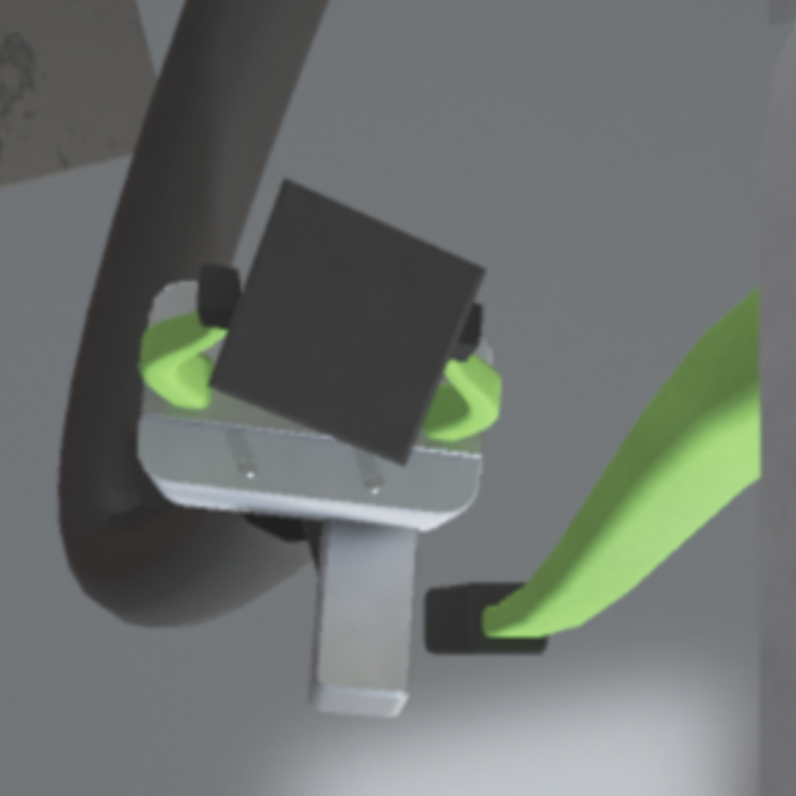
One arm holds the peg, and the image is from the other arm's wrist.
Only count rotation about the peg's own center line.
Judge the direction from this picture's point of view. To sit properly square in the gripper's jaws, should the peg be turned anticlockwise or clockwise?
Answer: anticlockwise
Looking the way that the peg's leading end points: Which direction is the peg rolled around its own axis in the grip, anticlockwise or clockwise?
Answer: anticlockwise
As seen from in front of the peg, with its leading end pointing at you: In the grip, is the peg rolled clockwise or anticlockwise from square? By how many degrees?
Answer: 15 degrees clockwise
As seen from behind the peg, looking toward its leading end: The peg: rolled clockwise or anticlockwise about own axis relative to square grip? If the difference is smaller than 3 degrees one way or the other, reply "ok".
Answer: anticlockwise
